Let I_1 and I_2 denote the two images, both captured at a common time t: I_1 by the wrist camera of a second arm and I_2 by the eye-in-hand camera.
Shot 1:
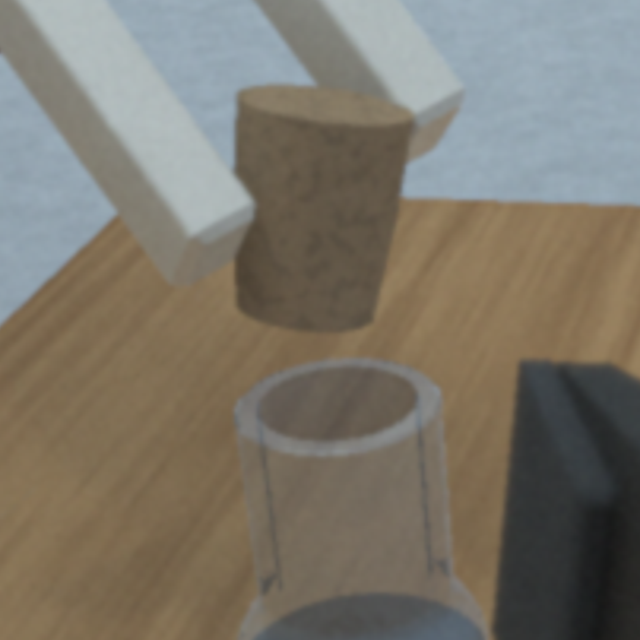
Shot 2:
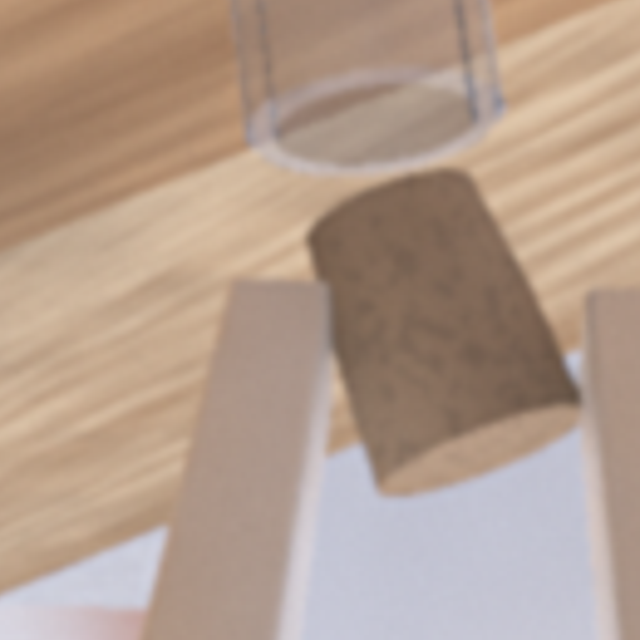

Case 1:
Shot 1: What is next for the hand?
Swing the held plug's tail end 11° left and 7° toward the camera, pivoting on its leading end. Shift the held plug 2.9 mm right and 4.5 mm toward the camera. Then push it straight in.
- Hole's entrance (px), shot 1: [337, 402]
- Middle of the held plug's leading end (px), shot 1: [305, 310]
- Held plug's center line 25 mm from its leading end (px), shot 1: [324, 116]
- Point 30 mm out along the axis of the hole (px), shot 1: [315, 183]
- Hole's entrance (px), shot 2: [376, 126]
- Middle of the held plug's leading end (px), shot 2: [389, 210]
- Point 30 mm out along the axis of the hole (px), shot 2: [412, 401]
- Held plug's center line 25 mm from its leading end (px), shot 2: [478, 437]
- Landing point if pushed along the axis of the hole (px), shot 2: [375, 106]
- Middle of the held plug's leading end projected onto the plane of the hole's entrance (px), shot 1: [313, 389]
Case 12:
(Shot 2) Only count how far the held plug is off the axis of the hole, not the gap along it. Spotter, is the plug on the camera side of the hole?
Yes
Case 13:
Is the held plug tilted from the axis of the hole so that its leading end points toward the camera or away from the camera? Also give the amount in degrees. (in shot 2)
Toward, 2°
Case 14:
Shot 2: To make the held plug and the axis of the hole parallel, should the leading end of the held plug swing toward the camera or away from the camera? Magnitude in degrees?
Away, 2°
